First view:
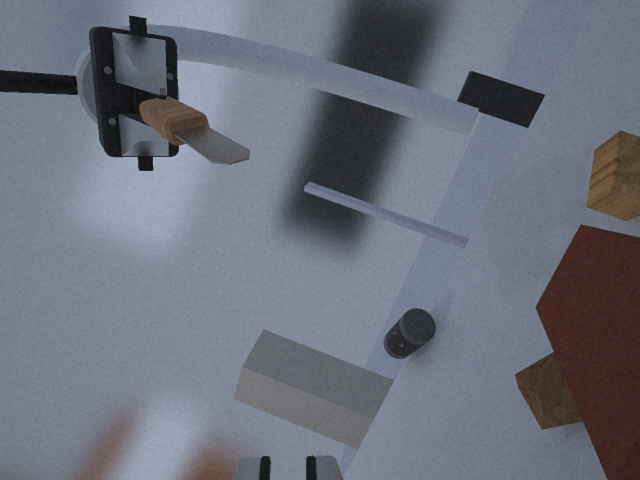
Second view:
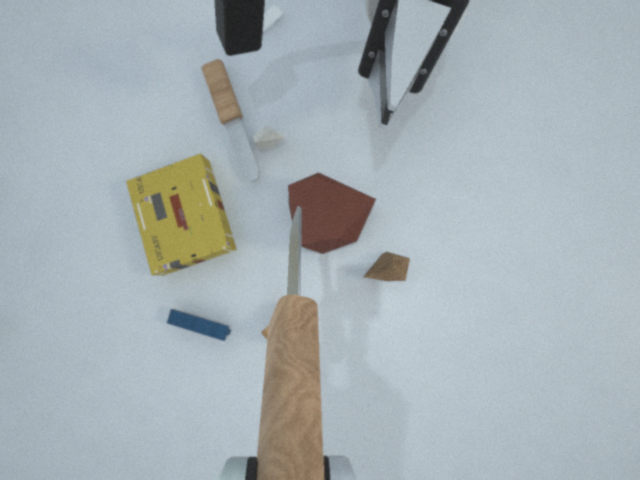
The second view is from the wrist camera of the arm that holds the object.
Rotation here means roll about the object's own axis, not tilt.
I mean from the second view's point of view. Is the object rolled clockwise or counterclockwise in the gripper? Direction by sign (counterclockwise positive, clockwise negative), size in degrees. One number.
-15

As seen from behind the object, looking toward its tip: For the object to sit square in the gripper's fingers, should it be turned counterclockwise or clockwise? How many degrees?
15 deg counterclockwise
